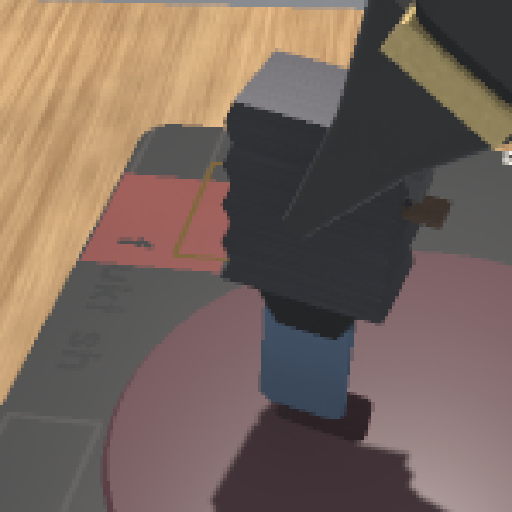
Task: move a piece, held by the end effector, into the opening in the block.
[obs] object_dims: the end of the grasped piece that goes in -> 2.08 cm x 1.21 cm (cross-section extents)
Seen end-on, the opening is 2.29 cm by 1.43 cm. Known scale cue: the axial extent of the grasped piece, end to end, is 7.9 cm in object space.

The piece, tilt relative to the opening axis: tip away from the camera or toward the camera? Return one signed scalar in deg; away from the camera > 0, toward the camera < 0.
1
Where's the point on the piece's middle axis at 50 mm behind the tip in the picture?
[324, 221]
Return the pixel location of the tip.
[308, 395]
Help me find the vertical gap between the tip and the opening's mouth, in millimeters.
2 mm
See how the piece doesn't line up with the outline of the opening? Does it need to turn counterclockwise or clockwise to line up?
clockwise
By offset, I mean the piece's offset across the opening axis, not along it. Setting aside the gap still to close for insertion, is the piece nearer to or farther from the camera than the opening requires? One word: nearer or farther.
farther
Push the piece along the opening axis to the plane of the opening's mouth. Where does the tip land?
[308, 401]
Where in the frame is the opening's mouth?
[329, 409]
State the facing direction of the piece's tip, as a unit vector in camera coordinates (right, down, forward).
[-0.12, 0.72, 0.69]
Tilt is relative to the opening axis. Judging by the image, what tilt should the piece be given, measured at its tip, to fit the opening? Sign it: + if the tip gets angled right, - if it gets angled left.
5°
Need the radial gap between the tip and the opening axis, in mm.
5 mm
